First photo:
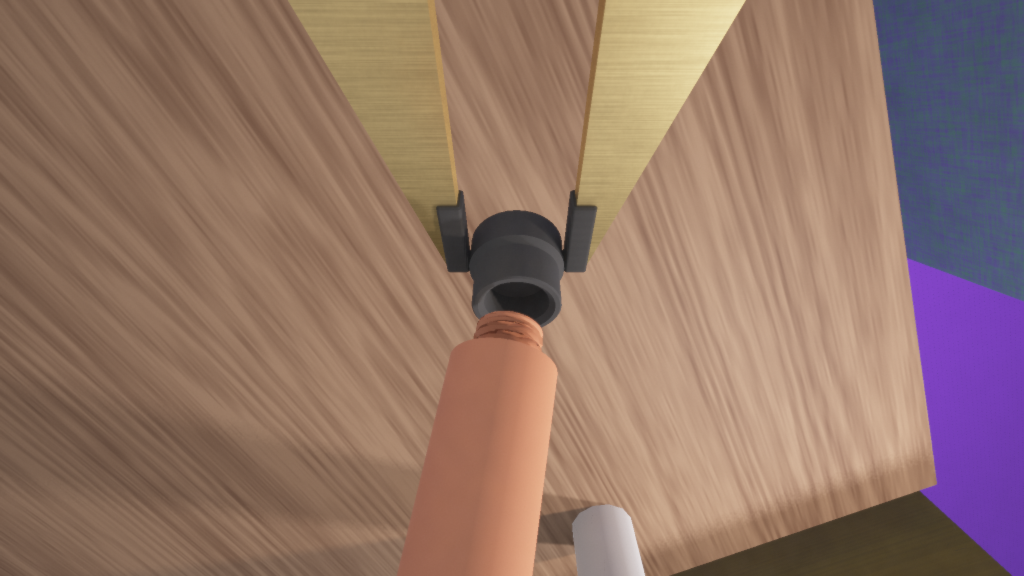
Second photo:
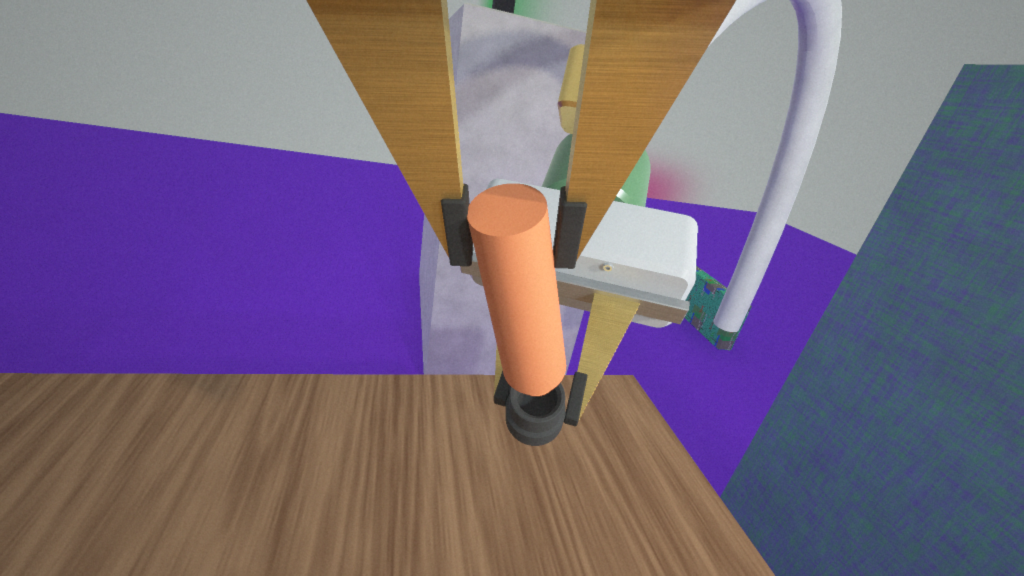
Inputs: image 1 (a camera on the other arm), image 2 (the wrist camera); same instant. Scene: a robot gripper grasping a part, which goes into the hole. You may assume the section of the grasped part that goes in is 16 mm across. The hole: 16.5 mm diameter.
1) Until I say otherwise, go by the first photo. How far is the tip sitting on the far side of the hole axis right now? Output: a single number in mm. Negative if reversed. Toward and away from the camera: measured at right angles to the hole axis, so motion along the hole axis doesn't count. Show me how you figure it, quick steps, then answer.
The first photo: tip at (510, 329), hole at (516, 307)
The second photo: tip at (536, 378), hole at (537, 395)
Let g be the gap along the axis, d the offset away from the first photo's camera, and s the offset to the right in the first photo
s ≈ -1.5 mm
In the first photo it looks 5.1 mm out along the axis: 0.79 g + 0.62 d + 0.01 s = 5.1
In the second photo it looks 6.2 mm out along the axis: 0.43 g - 0.9 d - 0.12 s = 6.2
Solving: g = 8.5 mm, d = -2.6 mm
Answer: -2.6

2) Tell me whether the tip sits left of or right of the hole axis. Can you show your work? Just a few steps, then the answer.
Tip at (510, 329), hole at (516, 307)
Gap along the axis ≈ 8.6 mm
Pushed straight in, it lands at (510, 300)
Its miss has a component of 6.2 px left
Scale that way ≈ 4.04 px/mm
Offset = 6.2 / 4.04 = 1.5 mm
Answer: left

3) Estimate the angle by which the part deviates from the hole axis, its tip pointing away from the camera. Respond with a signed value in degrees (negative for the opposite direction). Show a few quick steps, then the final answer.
If it were straight, the part would be seen about 55° from end-on
It's seen about 57° from end-on
Its tail end leans 57 - 55 = 2° farther from the camera, so its tip points closer to the camera
Answer: -2

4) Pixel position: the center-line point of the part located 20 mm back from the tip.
(495, 410)

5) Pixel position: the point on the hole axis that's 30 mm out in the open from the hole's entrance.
(516, 423)

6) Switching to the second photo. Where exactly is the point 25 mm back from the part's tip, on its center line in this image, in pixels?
(530, 343)

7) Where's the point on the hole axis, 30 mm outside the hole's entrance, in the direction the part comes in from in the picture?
(542, 357)

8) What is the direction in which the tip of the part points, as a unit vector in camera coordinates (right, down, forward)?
[0.12, 0.63, 0.76]

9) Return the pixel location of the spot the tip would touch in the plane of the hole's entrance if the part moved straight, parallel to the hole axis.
(535, 388)
